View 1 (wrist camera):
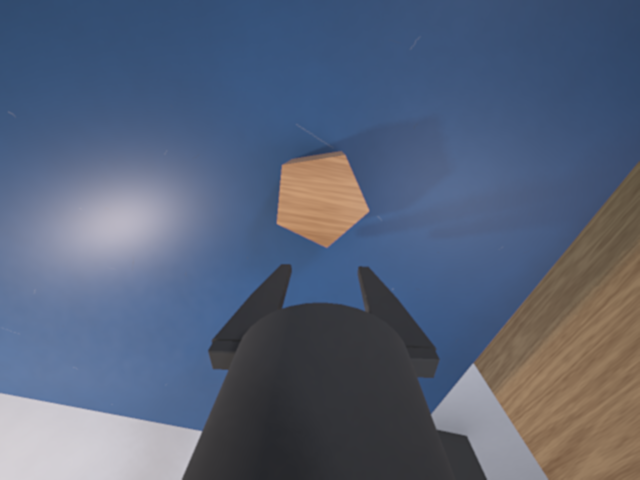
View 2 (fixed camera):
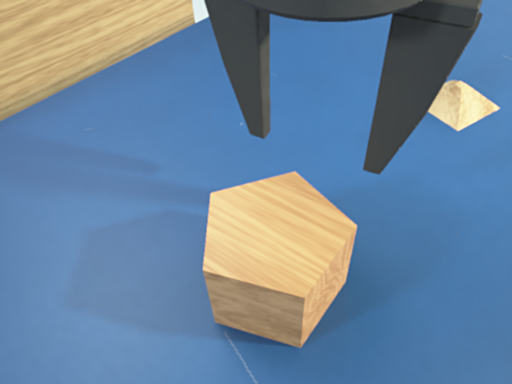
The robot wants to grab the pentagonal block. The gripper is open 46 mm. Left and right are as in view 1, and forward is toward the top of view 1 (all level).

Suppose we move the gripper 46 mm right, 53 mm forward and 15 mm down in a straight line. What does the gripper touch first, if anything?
The pentagonal block
